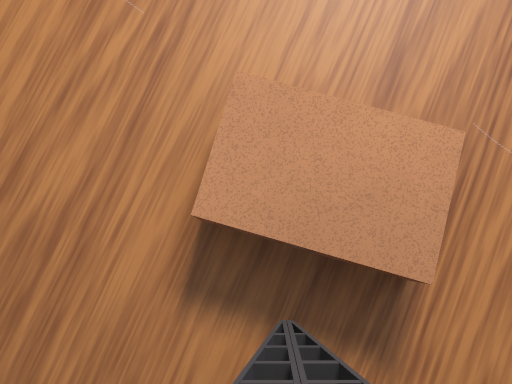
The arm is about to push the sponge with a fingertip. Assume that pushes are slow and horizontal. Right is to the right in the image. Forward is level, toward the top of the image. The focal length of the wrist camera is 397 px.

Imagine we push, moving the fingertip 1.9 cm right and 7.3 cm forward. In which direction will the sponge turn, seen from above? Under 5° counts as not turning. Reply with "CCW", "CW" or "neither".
neither
